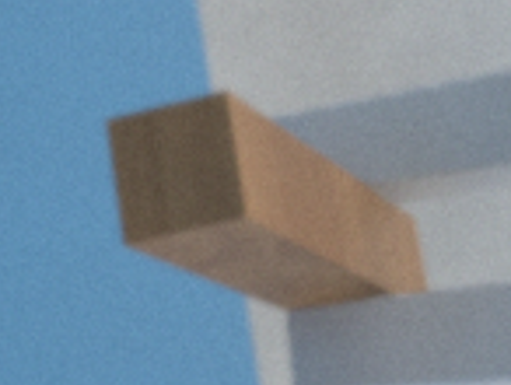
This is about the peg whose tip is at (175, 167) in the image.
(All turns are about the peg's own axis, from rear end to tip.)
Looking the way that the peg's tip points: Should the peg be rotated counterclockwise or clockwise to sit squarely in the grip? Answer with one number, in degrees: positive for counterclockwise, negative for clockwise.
4.4
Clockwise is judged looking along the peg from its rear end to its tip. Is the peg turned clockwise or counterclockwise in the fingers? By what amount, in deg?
clockwise, 4.4°
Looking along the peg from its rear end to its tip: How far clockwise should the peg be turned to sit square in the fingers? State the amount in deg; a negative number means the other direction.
-4.4
